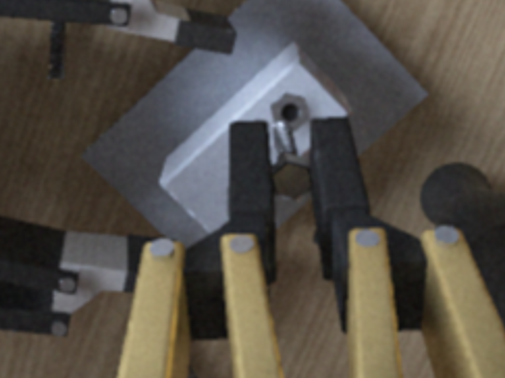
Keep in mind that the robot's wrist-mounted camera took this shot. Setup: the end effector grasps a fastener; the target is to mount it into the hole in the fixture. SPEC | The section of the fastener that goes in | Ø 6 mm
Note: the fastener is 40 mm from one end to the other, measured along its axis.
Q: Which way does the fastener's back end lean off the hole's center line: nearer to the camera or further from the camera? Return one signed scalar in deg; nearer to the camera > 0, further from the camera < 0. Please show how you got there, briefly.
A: If it were straight, the fastener would be seen about 18° from end-on
It's seen about 18° from end-on
Its back end leans 18 - 18 = 0°
=> 0
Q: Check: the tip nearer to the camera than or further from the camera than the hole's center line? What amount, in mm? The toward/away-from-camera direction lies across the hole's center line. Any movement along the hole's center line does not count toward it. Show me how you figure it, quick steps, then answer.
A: Tip at (282, 130), hole at (290, 112)
Gap along the axis ≈ 23.4 mm
Pushed straight in, it lands at (278, 107)
Its miss has a component of 7.2 px nearer to the camera
Scale that way ≈ 3.0 px/mm
Offset = 7.2 / 3.0 = 2.4 mm
=> Nearer, 2.4 mm
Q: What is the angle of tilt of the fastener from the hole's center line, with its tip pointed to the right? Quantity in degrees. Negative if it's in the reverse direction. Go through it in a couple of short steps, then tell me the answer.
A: Tip at (282, 130)
30 mm back along its center line: (289, 166)
If it were straight, that would be at (288, 167)
The difference has a component of 1.1 px to the right
At about 3.98 px/mm, that's 1.1 / 3.98 = 0.3 mm
Its back end leans asin(0.3 / 30) = 1° that way, so its tip points to the left
=> -1
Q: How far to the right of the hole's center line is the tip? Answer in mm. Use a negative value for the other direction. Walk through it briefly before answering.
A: Tip at (282, 130), hole at (290, 112)
Gap along the axis ≈ 23.4 mm
Pushed straight in, it lands at (278, 107)
Its miss has a component of 10.4 px to the left
Scale that way ≈ 3.12 px/mm
Offset = 10.4 / 3.12 = 3.3 mm
=> -3.3
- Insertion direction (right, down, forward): [-0.02, -0.19, 0.98]
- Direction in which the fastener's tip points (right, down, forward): [-0.02, -0.19, 0.98]
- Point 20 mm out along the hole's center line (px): (294, 132)
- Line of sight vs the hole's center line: 17°
